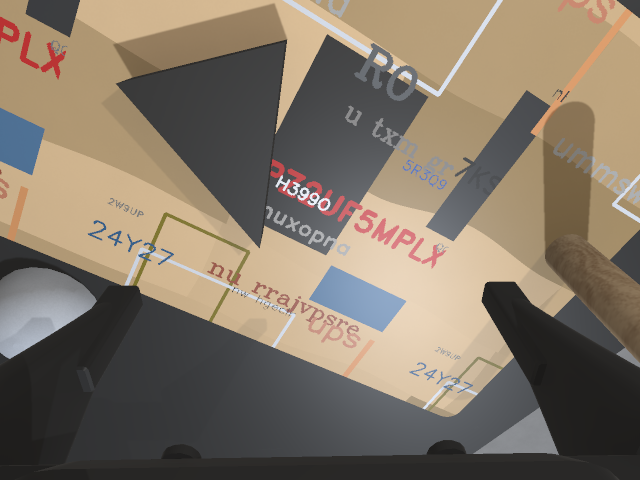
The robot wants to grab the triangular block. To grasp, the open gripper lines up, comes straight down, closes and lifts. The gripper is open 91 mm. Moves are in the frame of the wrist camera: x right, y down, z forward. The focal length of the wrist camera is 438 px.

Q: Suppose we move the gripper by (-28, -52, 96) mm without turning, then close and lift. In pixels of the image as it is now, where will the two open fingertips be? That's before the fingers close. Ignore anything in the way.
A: (164, 162) and (351, 161)

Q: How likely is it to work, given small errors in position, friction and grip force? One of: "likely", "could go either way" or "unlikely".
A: likely
